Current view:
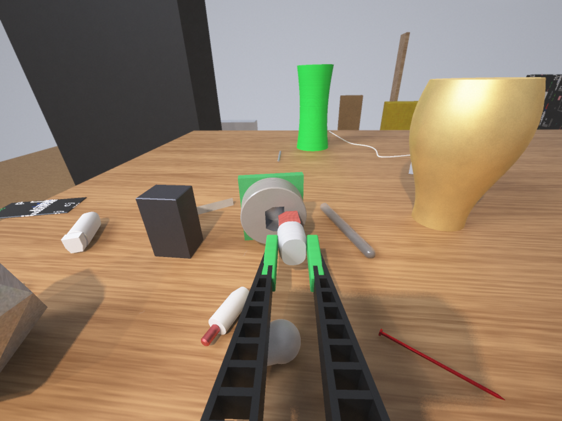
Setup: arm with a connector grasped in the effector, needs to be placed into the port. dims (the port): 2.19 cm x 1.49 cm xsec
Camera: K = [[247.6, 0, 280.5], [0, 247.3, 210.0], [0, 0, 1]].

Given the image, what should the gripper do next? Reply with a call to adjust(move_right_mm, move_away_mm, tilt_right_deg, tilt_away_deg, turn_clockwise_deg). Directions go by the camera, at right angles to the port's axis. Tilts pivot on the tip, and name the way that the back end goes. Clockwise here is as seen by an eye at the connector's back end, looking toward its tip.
adjust(-9.2, -4.1, 0, -1, 0)
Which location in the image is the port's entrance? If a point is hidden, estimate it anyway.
(275, 219)
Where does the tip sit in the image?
(287, 223)
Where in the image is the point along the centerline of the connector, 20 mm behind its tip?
(290, 238)
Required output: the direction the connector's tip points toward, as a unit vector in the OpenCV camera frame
[-0.09, -0.48, 0.87]
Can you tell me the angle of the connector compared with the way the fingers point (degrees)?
7
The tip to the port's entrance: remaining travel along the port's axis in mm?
2.0 mm
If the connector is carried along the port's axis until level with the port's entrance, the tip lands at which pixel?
(287, 221)
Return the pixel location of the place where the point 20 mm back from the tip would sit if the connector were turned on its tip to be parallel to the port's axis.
(291, 237)
